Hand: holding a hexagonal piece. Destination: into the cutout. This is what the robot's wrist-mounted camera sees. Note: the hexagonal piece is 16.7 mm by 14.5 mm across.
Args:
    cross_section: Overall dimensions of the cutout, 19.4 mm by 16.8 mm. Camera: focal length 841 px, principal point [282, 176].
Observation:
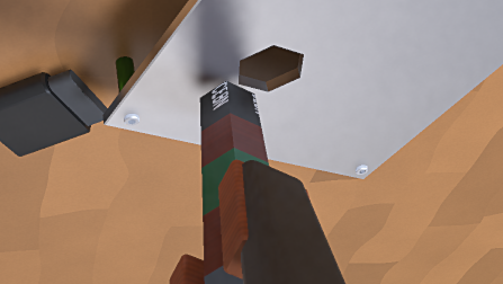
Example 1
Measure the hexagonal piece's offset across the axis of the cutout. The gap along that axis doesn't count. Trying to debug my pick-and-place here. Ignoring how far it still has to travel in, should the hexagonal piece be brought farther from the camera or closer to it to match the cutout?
Closer

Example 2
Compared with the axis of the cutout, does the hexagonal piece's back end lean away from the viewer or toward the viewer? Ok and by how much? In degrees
toward, 34 degrees

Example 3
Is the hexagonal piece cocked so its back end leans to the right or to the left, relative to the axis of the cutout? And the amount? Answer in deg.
left, 1 degree

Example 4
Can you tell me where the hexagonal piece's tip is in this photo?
[228, 110]

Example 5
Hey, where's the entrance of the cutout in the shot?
[270, 69]

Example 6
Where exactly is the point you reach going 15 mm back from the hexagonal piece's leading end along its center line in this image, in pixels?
[230, 131]

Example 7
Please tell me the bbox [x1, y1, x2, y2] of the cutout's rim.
[238, 46, 303, 91]

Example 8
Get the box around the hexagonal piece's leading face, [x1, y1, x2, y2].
[200, 82, 256, 138]

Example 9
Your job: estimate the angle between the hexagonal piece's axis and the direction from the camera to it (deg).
21 degrees

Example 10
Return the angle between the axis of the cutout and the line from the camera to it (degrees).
52 degrees

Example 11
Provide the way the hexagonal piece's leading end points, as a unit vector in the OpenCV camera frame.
[-0.10, -0.42, 0.90]

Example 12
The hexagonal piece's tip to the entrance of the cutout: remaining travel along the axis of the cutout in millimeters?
5 mm

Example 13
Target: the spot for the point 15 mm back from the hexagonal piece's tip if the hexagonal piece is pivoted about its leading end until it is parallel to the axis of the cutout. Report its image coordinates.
[237, 157]

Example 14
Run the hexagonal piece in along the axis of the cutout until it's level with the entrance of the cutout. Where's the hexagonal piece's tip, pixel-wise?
[225, 96]
